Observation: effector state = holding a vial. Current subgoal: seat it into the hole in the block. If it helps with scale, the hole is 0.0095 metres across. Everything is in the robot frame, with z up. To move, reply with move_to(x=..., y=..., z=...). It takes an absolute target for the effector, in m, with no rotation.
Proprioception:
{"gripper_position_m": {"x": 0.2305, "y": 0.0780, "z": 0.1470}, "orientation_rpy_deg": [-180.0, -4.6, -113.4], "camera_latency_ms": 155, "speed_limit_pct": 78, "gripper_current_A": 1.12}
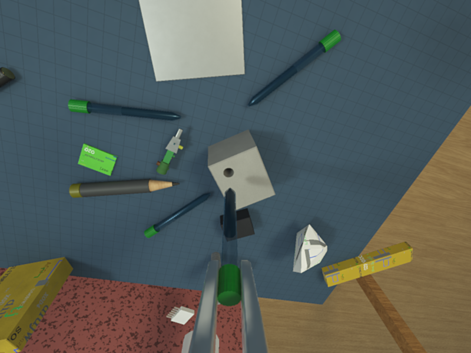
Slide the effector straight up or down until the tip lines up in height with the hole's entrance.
move_to(x=0.2305, y=0.0780, z=0.1265)
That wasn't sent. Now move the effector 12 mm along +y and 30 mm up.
move_to(x=0.2305, y=0.0900, z=0.1770)
